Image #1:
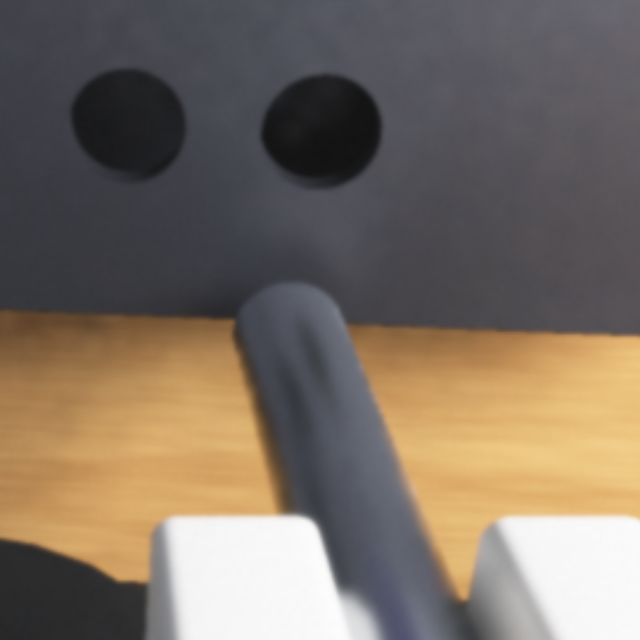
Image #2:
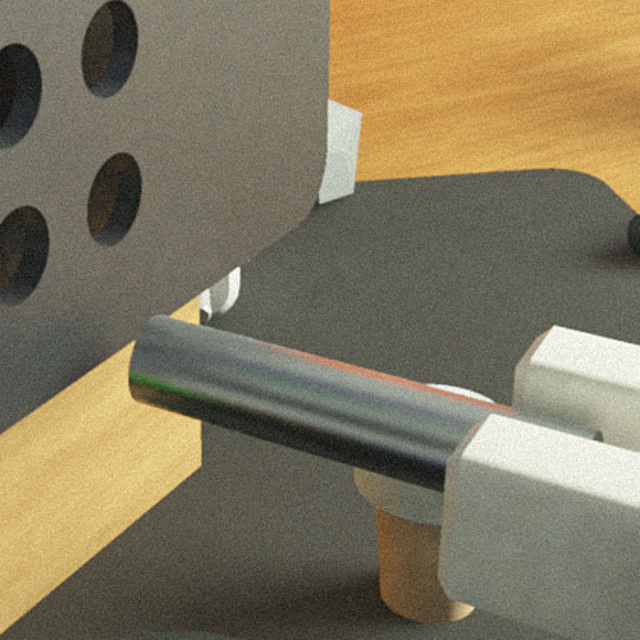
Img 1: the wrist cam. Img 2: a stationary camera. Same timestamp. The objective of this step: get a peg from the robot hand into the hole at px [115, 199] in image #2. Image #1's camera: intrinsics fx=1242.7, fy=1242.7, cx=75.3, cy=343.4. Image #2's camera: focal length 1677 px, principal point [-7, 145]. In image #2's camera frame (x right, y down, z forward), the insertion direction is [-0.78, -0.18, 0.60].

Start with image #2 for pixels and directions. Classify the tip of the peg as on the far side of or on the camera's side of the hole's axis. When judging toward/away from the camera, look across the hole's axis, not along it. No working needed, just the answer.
far side
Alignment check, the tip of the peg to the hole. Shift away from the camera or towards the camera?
towards
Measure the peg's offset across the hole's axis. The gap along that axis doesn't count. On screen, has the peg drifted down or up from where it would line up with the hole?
Down
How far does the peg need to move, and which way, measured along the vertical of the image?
20.4 mm toward the top
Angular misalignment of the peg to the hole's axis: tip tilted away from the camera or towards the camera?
towards
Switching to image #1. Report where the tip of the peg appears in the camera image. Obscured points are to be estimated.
[287, 331]
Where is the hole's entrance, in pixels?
[321, 133]
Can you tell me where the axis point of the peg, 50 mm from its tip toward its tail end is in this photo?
[382, 615]
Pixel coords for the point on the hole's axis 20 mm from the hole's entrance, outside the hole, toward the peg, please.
[340, 192]
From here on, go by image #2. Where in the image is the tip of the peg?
[149, 358]
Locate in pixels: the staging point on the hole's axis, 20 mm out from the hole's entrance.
[238, 229]
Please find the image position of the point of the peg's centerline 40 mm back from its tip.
[421, 435]
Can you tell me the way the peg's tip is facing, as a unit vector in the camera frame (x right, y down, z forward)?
[-0.83, -0.18, 0.52]
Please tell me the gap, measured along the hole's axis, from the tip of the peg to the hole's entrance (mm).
7.0 mm
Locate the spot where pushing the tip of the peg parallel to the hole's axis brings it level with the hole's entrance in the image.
[109, 346]
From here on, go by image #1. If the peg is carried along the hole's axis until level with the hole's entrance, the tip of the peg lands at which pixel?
[283, 306]
